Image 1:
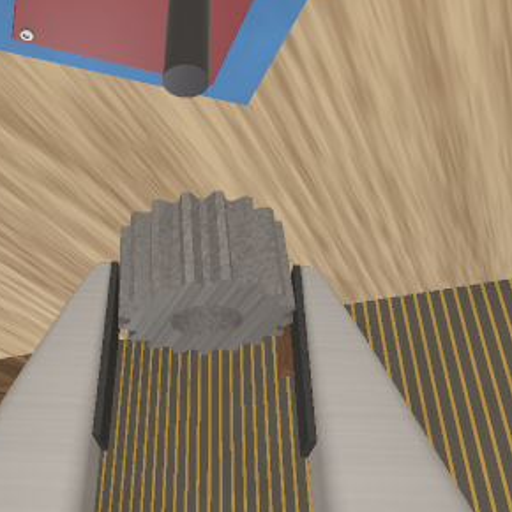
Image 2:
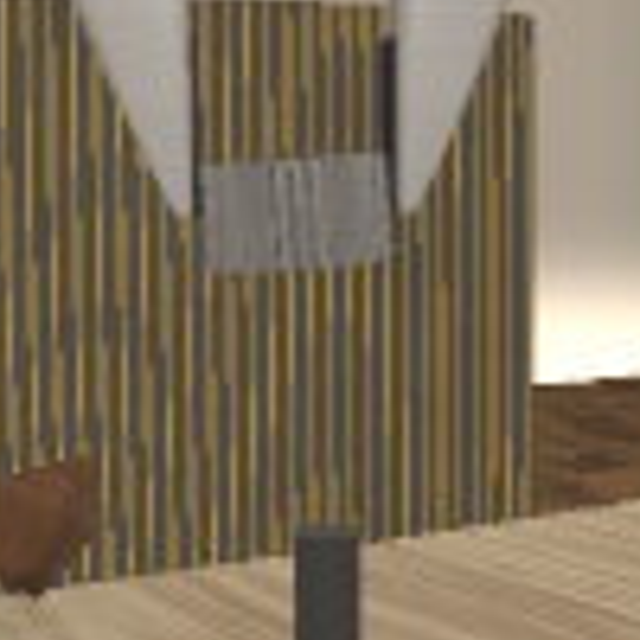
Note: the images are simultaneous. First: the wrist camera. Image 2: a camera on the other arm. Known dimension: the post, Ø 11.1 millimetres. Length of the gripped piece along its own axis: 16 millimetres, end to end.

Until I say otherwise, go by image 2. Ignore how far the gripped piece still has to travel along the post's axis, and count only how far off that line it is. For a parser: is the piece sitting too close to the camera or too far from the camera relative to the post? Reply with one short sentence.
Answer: It is too close to the camera.

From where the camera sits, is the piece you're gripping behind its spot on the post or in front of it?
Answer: In front

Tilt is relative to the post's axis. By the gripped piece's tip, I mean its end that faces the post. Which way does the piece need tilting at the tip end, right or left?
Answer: Left

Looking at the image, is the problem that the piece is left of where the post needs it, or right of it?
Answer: It's left of it.

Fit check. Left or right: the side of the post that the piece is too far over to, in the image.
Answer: Left

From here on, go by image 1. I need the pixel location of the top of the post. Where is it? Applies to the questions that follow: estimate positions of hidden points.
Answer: (185, 81)

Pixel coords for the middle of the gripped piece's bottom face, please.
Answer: (201, 237)

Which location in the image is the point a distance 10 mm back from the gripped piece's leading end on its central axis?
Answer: (204, 287)

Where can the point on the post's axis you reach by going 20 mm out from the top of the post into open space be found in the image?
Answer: (183, 148)

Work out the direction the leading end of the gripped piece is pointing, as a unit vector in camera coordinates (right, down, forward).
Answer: [-0.02, -0.78, 0.63]

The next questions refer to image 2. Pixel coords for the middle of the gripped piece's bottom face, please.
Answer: (299, 262)

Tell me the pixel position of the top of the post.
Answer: (326, 531)

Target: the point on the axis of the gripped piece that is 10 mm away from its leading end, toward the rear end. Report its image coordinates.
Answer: (294, 199)

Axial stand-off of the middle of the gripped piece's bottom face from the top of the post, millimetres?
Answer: 44.6 mm

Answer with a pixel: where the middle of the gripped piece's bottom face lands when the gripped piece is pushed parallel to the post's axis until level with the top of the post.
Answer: (303, 538)

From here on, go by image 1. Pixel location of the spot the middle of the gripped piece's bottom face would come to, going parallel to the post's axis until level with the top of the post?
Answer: (204, 66)

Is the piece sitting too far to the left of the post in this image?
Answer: No

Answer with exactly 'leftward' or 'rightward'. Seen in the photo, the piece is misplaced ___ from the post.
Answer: rightward

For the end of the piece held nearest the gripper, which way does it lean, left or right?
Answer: right

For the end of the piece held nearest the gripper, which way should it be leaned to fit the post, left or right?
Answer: left
